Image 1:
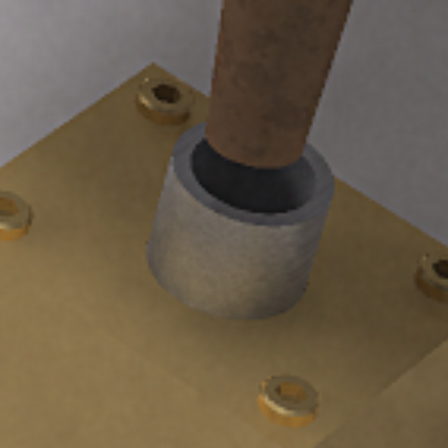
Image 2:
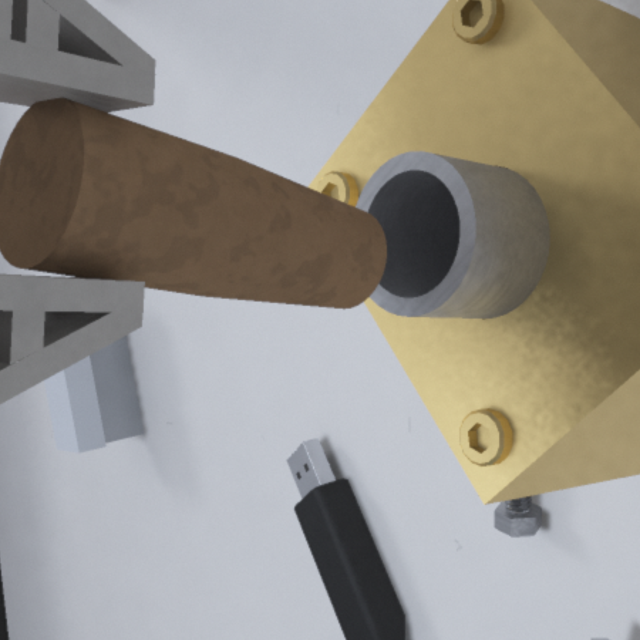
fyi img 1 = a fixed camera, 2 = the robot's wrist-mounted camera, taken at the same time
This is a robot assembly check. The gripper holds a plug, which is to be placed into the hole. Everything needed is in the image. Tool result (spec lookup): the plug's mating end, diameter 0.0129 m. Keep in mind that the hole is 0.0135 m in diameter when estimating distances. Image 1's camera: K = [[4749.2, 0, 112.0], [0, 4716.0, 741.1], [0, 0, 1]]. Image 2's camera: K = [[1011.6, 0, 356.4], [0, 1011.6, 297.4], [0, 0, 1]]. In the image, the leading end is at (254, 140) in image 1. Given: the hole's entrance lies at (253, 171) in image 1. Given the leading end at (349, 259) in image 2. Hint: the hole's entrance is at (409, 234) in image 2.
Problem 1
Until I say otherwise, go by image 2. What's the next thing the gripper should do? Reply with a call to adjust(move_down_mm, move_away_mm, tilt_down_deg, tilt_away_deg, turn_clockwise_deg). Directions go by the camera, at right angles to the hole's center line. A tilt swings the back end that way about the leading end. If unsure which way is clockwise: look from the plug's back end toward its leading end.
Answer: adjust(-3.2, -1.9, 7, 0, 0)
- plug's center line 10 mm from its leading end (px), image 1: (273, 58)
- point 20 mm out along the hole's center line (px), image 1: (296, 21)
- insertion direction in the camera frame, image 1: [-0.20, 0.68, 0.71]
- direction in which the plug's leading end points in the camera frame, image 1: [-0.18, 0.76, 0.62]
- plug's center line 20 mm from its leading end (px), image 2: (191, 220)
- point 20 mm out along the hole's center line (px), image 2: (264, 217)
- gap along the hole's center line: 7 mm
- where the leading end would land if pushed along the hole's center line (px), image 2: (393, 262)
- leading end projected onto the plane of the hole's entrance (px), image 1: (240, 190)
